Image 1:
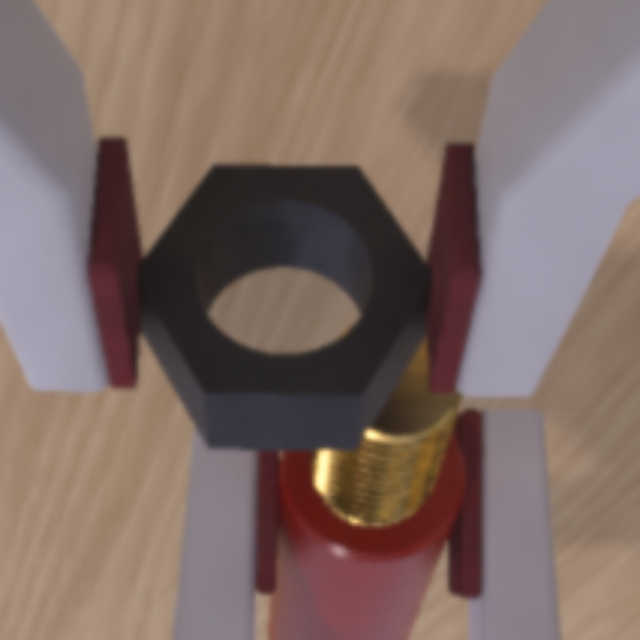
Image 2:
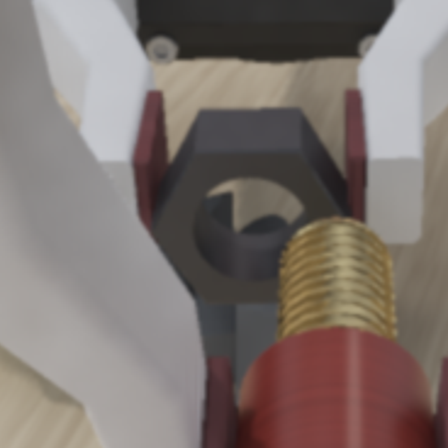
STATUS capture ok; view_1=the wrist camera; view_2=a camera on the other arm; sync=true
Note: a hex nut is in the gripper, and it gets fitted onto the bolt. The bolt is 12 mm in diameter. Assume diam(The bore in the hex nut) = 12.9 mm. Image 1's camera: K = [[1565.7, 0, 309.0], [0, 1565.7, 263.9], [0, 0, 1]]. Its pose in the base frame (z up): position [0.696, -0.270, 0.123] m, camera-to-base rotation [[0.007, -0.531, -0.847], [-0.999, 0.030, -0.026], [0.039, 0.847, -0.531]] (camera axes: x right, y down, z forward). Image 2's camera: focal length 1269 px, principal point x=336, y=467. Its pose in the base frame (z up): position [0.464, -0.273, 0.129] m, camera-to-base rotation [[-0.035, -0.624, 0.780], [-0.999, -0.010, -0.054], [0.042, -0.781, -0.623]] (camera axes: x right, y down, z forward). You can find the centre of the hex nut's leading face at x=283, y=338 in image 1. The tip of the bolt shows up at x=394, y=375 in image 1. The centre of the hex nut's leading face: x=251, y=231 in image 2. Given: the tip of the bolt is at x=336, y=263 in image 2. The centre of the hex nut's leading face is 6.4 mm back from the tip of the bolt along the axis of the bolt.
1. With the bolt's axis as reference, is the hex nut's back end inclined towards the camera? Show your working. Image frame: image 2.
Leading end at x=251, y=231
10 mm back along its center line: x=253, y=187
If it were straight, that would be at x=255, y=183
The difference has a component of 3.2 px away from the camera
At about 7.63 px/mm, that's 3.2 / 7.63 = 0.4 mm
Its back end leans asin(0.4 / 10) = 2° that way, so its leading end points towards the camera
Final answer: no
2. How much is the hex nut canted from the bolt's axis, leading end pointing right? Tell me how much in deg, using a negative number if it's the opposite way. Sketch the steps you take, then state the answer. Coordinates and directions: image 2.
Leading end at x=251, y=231
10 mm back along its center line: x=253, y=187
If it were straight, that would be at x=255, y=183
The difference has a component of 1.6 px left
At about 8.69 px/mm, that's 1.6 / 8.69 = 0.2 mm
Its back end leans asin(0.2 / 10) = 1° that way, so its leading end points right
Final answer: 1
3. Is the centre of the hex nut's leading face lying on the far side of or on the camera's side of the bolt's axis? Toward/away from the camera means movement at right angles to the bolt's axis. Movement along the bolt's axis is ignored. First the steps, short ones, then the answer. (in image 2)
Image 2: leading end at x=251, y=231, bolt at x=336, y=263
Image 1: leading end at x=283, y=338, bolt at x=394, y=375
Let g be the gap along the axis, d the offset away from image 2's camera, and s the offset to the right in image 2
s ≈ -9.2 mm
In image 2 it looks 3.5 mm out along the axis: 0.56 g - 0.83 d - 0.05 s = 3.5
In image 1 it looks 0.9 mm out along the axis: 0.41 g + 0.88 d + 0.25 s = 0.9
Solving: g = 6.4 mm, d = 0.7 mm
Final answer: far side
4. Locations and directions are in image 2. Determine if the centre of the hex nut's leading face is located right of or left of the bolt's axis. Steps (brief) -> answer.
Leading end at x=251, y=231, bolt at x=336, y=263
Gap along the axis ≈ 6.4 mm
Pushed straight on, it lands at x=248, y=264
Its miss has a component of 87.5 px left
Scale that way ≈ 9.47 px/mm
Offset = 87.5 / 9.47 = 9.2 mm
Final answer: left
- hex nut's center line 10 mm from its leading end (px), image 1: x=284, y=276
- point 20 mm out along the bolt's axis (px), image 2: x=336, y=166
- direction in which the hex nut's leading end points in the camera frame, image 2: [0.02, 0.65, -0.76]
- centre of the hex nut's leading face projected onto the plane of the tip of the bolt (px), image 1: x=281, y=371
